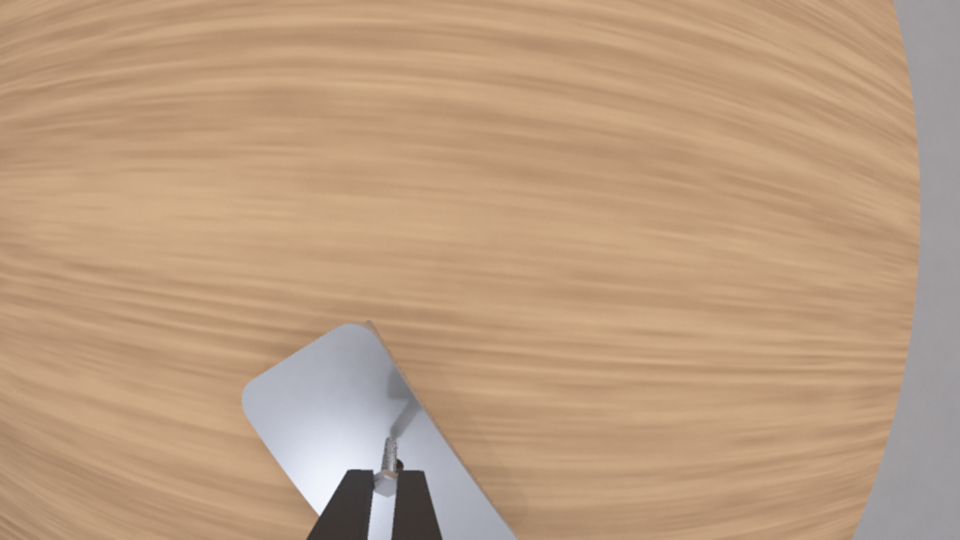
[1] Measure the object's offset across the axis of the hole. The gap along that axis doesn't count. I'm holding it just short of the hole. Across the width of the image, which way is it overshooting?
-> To the left.
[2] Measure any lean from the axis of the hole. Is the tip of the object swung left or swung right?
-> It's swung left.
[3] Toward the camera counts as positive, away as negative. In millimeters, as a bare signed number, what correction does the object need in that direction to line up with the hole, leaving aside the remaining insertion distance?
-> -9
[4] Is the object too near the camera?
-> Yes
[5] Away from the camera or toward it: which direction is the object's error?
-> Toward the camera.
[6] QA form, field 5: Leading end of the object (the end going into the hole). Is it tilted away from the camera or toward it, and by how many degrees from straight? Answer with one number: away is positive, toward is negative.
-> -5°
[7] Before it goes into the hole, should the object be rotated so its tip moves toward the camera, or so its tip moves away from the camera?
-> It should be rotated so its tip moves away from the camera.
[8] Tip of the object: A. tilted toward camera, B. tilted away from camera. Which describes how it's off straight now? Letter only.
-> A
